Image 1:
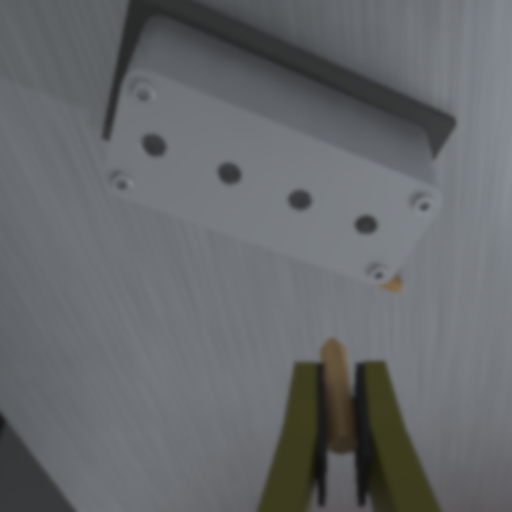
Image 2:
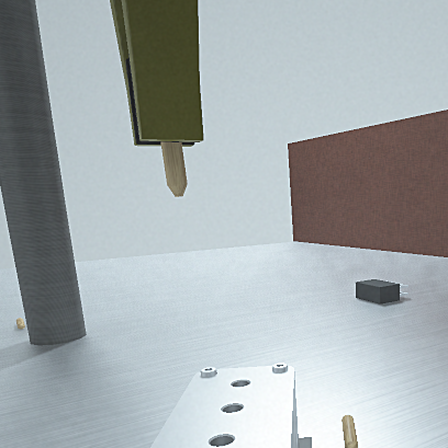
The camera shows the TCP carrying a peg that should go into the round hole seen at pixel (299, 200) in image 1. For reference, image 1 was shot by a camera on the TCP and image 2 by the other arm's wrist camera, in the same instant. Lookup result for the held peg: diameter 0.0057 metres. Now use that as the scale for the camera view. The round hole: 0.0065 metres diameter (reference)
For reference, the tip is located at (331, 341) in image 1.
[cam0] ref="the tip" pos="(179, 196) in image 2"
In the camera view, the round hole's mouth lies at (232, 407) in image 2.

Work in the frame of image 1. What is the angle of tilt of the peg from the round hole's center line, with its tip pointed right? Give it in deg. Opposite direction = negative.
-2
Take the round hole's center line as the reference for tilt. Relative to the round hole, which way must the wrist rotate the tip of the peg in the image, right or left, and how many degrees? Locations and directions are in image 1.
Right, 2 degrees
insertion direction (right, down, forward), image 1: [0.01, -0.77, 0.64]
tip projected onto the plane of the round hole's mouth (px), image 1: (323, 175)
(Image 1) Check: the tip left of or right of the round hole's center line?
right
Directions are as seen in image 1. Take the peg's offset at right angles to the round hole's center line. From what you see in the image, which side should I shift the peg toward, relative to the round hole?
The left
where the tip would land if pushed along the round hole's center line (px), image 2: (202, 406)
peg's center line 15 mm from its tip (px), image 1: (337, 392)
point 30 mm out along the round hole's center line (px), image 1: (299, 265)
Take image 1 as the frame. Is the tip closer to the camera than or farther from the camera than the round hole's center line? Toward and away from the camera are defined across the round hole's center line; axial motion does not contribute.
closer
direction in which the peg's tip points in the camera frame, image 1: [-0.03, -0.75, 0.66]
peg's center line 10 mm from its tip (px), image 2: (173, 161)
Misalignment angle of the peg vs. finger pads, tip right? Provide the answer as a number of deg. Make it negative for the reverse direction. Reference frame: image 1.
-2
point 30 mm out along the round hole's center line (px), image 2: (223, 317)
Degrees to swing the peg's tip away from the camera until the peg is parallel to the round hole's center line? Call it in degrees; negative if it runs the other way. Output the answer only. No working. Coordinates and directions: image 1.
-1
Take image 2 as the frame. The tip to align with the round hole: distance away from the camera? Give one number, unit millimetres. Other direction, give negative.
-5.0
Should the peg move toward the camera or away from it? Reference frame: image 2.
toward
